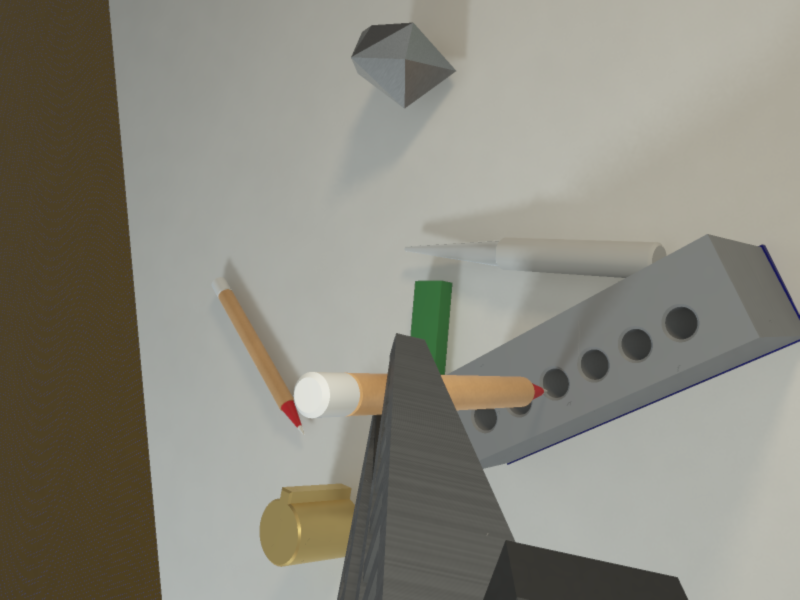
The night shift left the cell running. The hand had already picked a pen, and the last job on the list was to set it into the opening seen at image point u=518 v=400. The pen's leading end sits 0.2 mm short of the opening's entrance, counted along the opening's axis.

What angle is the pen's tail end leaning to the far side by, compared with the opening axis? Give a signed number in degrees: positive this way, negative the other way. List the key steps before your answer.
If it were straight, the pen would be seen about 31° from end-on
It's seen about 22° from end-on
Its tail end leans 31 - 22 = 9° to the near side, so its leading end points to the far side
=> -9

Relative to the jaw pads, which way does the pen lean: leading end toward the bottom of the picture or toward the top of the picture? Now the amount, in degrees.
down, 14 deg

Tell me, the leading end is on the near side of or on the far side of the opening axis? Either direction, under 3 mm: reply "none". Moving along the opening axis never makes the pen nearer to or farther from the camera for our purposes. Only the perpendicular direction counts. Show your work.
Leading end at [546, 391], opening at [518, 400]
Gap along the axis ≈ 0.2 mm
Pushed straight in, it lands at [546, 391]
Its miss has a component of 29.5 px to the near side
Scale that way ≈ 2.81 px/mm
Offset = 29.5 / 2.81 = 10.5 mm
=> near side

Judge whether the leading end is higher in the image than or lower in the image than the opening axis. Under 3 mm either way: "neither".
neither

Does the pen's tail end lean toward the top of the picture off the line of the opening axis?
yes

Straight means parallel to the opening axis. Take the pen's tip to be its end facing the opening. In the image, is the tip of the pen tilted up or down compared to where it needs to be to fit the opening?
down

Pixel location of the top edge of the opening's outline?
[516, 386]

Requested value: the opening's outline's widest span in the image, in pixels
29 px

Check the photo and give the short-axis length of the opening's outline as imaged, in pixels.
24 px

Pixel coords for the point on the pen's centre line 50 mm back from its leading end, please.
[469, 392]

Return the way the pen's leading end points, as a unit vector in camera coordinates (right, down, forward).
[0.54, 0.09, 0.84]

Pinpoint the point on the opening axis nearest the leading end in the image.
[517, 400]

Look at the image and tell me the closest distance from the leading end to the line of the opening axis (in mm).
10.6 mm
